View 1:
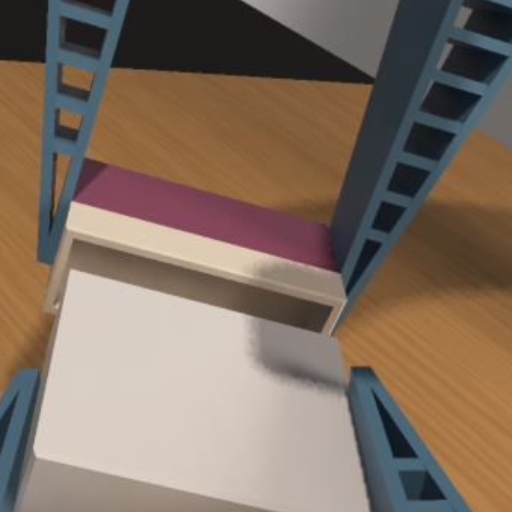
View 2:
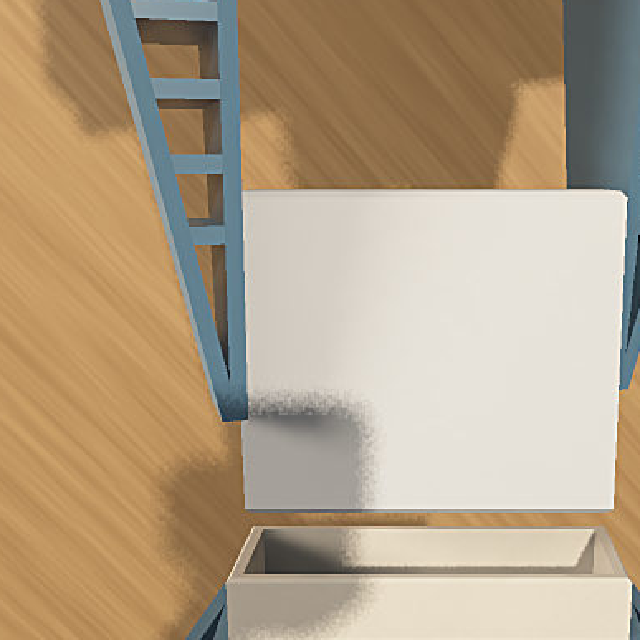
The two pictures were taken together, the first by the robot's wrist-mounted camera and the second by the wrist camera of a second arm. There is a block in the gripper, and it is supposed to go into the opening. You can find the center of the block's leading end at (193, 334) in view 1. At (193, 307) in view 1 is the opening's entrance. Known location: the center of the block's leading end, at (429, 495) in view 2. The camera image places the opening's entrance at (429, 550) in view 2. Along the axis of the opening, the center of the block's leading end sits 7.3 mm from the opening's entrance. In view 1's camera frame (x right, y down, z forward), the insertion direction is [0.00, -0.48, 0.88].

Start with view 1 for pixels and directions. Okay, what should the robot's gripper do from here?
It's lined up and straight, so slide it straight in.
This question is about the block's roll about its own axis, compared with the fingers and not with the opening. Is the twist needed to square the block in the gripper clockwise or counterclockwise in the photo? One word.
counterclockwise
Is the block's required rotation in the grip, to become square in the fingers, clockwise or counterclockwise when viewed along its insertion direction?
Counterclockwise
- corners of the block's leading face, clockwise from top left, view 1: (73, 270), (331, 337), (304, 392), (55, 330)
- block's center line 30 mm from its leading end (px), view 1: (195, 484)
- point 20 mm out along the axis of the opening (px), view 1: (193, 391)
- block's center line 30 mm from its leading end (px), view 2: (429, 250)
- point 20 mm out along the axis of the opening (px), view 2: (429, 394)
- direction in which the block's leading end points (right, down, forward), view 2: [0.00, 0.98, 0.22]
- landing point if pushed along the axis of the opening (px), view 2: (429, 551)
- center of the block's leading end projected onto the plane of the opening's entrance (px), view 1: (193, 306)
